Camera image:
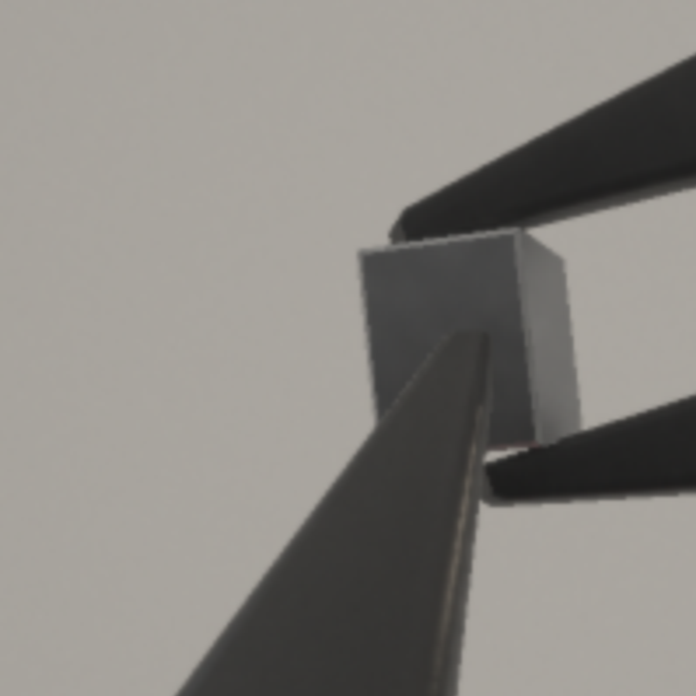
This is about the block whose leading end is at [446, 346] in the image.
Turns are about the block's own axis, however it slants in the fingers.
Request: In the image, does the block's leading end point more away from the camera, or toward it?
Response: toward
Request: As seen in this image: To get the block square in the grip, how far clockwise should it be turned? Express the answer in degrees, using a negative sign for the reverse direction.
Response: -14
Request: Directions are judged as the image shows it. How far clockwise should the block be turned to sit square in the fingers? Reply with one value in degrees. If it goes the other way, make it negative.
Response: -14
